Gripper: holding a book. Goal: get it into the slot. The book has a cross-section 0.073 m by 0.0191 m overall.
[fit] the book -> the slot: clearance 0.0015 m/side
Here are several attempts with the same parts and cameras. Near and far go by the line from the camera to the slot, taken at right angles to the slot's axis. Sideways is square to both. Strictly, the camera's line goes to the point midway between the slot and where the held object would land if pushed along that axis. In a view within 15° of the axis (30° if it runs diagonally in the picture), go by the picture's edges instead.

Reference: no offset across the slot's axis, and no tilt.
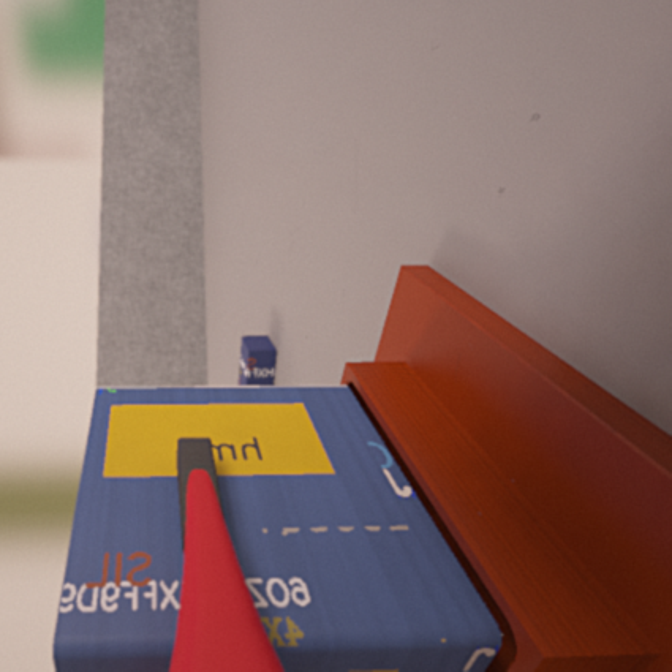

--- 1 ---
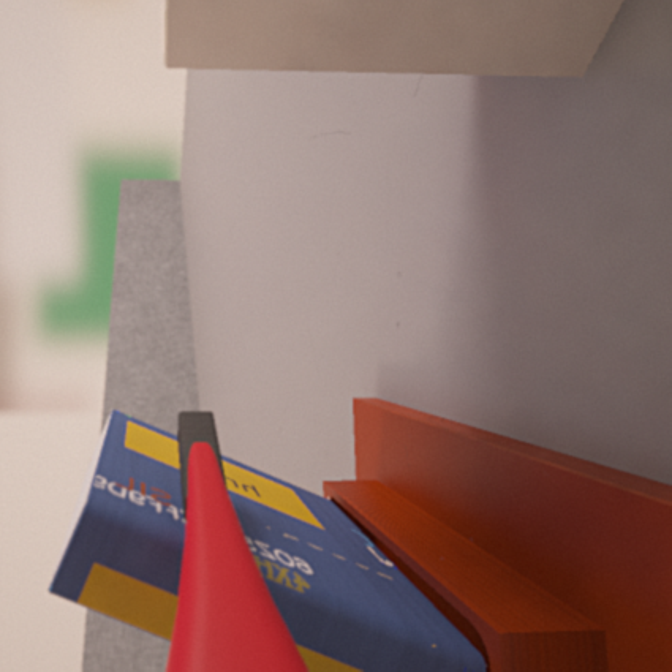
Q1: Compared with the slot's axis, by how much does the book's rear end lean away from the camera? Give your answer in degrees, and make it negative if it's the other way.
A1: -14
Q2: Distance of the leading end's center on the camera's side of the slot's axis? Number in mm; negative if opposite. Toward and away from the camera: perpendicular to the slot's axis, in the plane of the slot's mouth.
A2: 3.0
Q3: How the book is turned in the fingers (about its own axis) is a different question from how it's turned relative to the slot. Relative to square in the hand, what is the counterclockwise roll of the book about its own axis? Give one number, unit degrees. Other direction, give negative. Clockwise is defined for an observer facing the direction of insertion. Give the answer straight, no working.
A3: 31
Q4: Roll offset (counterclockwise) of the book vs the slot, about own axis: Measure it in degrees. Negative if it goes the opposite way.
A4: -3
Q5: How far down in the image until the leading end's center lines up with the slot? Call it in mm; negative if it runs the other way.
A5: -0.6

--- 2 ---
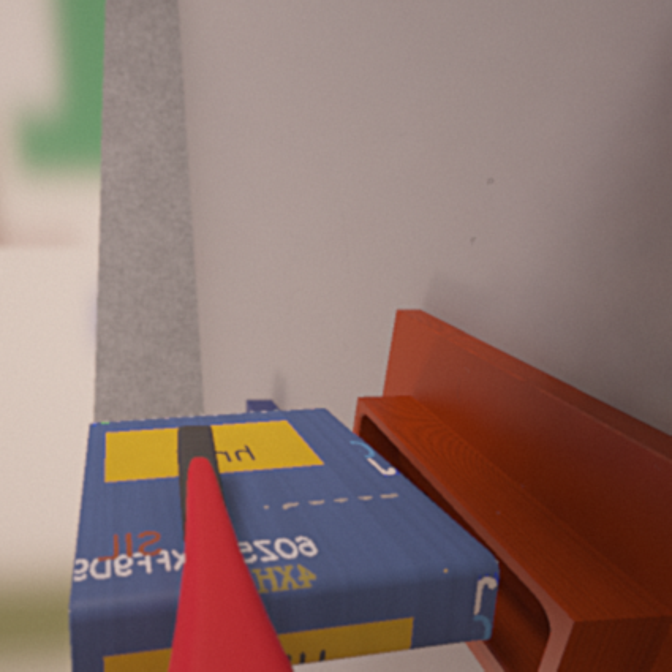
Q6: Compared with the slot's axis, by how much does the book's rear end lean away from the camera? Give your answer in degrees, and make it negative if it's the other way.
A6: -2
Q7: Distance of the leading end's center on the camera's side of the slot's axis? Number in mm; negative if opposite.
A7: 5.9
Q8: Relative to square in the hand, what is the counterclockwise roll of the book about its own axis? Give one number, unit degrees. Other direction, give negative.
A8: 17
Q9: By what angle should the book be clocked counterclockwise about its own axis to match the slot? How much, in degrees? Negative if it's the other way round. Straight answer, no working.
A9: -7
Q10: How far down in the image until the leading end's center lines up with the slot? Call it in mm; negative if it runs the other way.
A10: 6.2

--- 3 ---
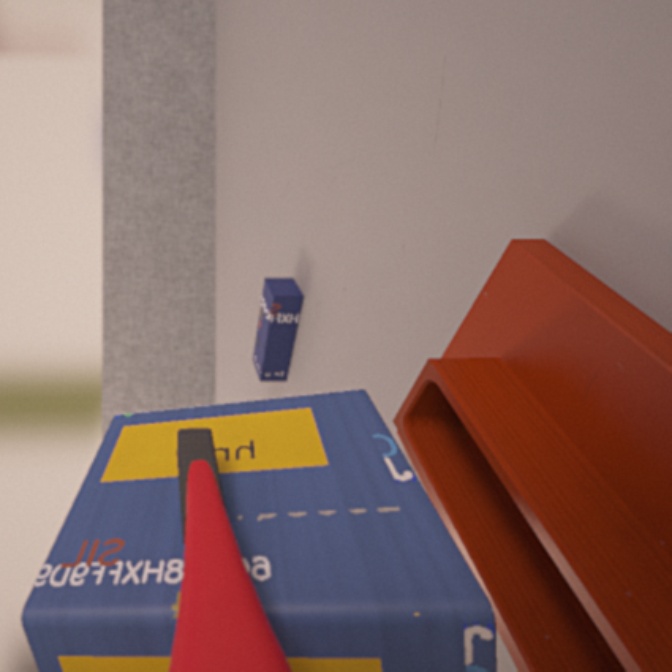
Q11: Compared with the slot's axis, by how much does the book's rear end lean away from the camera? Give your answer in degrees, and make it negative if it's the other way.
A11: 16
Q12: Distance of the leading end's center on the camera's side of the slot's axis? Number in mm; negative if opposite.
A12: -3.4
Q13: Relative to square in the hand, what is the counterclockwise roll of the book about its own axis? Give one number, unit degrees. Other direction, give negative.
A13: 11
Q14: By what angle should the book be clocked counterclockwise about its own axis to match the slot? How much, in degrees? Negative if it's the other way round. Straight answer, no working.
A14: -23
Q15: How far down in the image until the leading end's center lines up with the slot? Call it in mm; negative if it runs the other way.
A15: 9.6

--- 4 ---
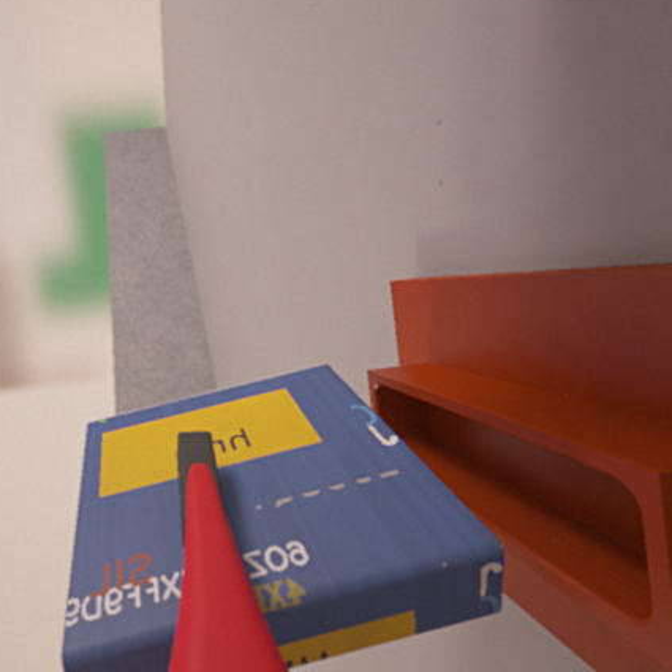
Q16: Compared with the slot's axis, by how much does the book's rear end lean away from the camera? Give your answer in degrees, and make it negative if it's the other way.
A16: 3
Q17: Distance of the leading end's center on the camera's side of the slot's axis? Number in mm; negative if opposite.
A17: -13.8
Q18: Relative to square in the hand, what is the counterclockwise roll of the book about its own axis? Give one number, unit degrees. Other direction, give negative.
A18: 9
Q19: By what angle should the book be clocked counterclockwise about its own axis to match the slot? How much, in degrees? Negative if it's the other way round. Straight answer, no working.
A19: 19
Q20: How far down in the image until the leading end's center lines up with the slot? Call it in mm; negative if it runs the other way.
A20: 3.6

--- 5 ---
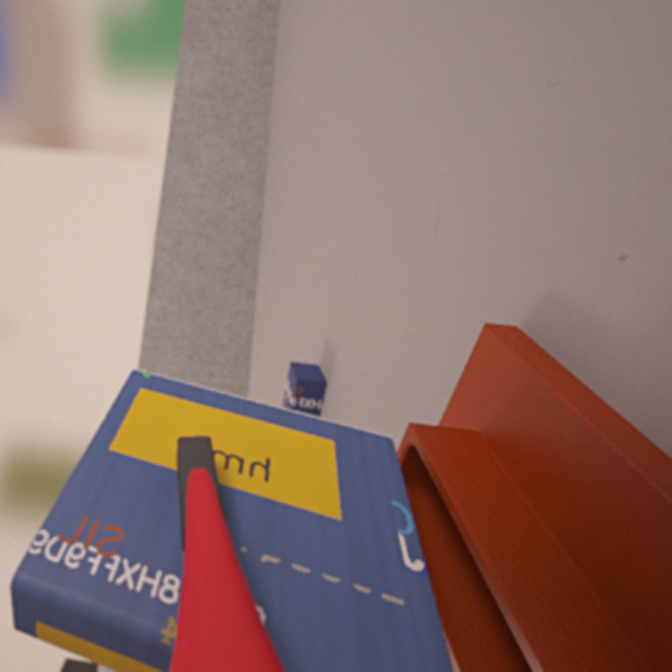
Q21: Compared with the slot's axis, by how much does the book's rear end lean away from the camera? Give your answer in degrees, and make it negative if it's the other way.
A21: 3
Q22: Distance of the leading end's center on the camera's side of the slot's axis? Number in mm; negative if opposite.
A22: 1.9
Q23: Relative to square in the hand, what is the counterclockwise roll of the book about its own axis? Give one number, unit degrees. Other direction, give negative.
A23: 1
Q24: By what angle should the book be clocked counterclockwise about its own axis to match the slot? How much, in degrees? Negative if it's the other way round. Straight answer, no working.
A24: 0
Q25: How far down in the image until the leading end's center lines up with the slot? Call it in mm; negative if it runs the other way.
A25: 2.8

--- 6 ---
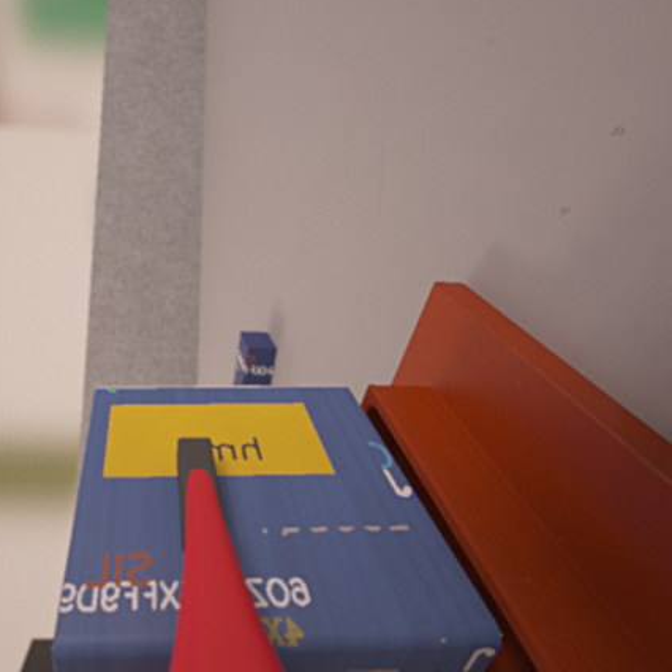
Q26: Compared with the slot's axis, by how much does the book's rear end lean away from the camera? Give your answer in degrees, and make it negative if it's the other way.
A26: 2
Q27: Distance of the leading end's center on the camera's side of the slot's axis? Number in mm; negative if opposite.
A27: -6.1
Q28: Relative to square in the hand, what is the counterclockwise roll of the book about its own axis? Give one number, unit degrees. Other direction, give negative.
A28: 0
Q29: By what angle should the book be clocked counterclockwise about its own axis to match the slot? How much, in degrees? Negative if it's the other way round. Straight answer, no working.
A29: -3
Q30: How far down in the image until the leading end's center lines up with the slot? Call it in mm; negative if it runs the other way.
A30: 10.4

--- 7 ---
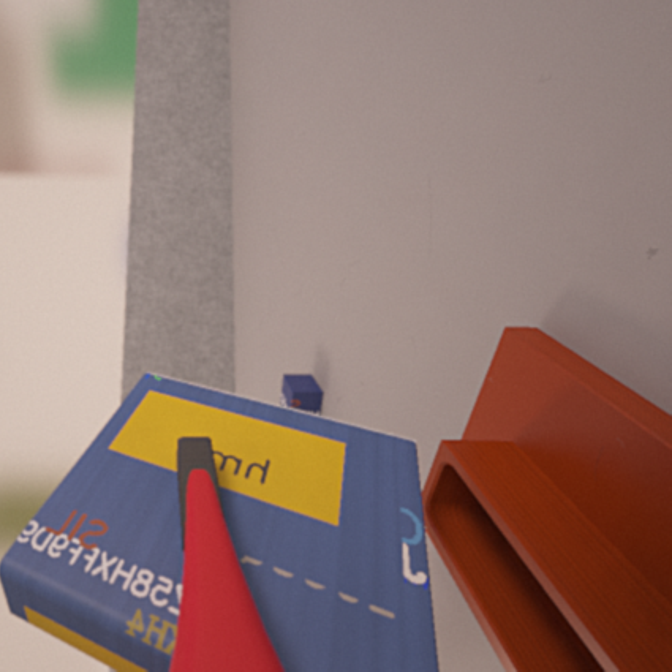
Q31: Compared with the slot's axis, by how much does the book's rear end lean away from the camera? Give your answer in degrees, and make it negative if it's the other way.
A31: 13
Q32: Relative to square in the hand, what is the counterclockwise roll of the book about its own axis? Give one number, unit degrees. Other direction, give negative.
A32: 0
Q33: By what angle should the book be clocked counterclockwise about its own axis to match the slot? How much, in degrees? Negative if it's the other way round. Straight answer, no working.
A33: 2
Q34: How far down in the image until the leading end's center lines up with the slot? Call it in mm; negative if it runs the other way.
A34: 7.3
